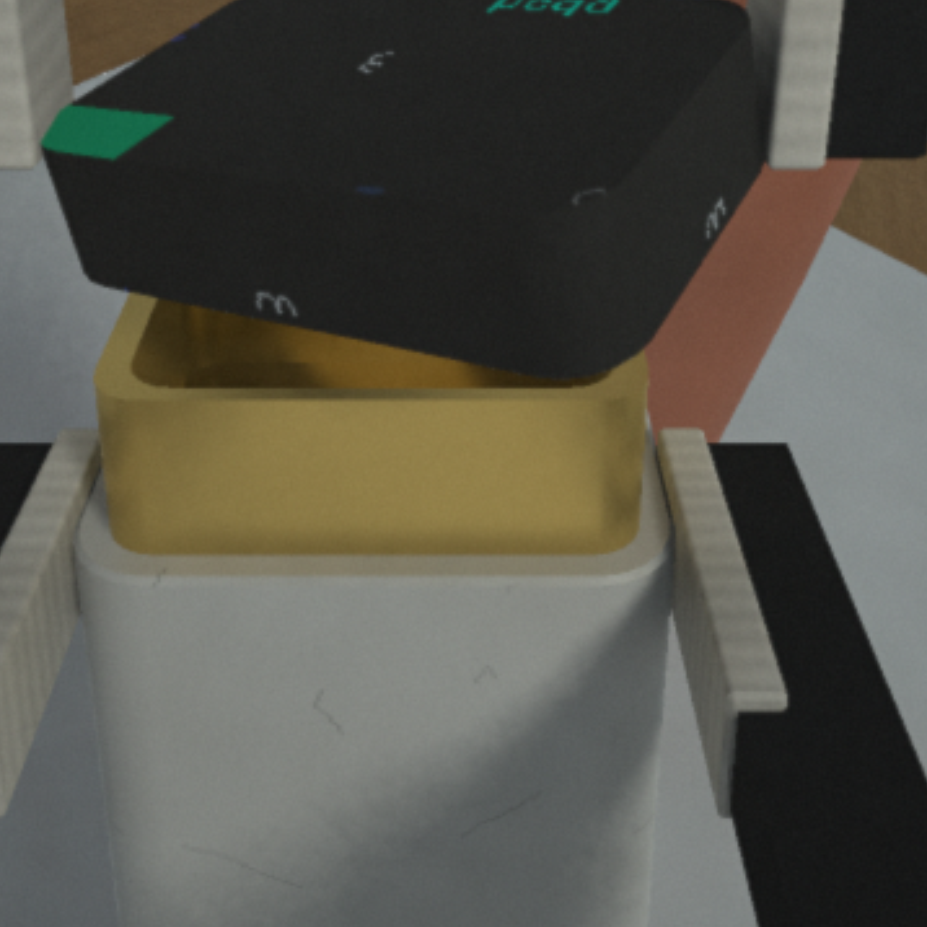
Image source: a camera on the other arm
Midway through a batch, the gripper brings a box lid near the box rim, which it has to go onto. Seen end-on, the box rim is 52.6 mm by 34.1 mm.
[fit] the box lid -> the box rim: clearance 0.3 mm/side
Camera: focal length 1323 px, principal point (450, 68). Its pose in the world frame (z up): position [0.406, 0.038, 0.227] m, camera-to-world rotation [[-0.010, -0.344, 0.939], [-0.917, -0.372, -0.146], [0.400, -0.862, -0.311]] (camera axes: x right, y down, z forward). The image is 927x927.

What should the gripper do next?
Tilt the box lid's tail end 11 deg to the right and 3 deg away from the viewer, pivoting on its leading end. Twist it 31 deg anticlockwise, as seen from its tail end. Move the box lid 4 mm to the left and 13 mm away from the viewer. Then slide it straight on.
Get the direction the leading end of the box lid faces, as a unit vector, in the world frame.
[0.06, -0.56, -0.83]
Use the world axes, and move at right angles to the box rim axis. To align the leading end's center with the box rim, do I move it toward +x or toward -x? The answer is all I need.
+x
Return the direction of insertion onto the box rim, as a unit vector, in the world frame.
[0.00, -0.40, -0.92]
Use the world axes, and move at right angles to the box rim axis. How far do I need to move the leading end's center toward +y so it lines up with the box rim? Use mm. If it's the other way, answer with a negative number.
4
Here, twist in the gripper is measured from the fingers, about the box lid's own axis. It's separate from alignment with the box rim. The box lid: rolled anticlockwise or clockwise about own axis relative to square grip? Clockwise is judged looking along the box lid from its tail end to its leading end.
Clockwise
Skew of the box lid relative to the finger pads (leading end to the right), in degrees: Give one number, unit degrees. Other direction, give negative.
10
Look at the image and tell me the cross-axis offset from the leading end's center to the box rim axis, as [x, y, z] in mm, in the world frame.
[13.3, 4.0, -1.7]
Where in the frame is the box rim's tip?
(378, 305)
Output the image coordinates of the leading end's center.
(416, 210)
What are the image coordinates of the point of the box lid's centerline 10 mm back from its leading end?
(394, 111)
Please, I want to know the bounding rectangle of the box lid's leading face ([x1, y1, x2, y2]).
[54, 95, 783, 397]
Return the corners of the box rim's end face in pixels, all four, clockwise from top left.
(158, 229), (613, 229), (656, 400), (80, 400)
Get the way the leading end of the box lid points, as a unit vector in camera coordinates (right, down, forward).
[0.18, 0.90, 0.40]
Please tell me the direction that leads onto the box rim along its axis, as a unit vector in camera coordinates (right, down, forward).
[0.00, 0.94, 0.34]
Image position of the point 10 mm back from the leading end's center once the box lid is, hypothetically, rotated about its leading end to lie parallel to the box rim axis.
(415, 106)
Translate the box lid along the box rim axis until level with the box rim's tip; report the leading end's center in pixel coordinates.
(418, 377)
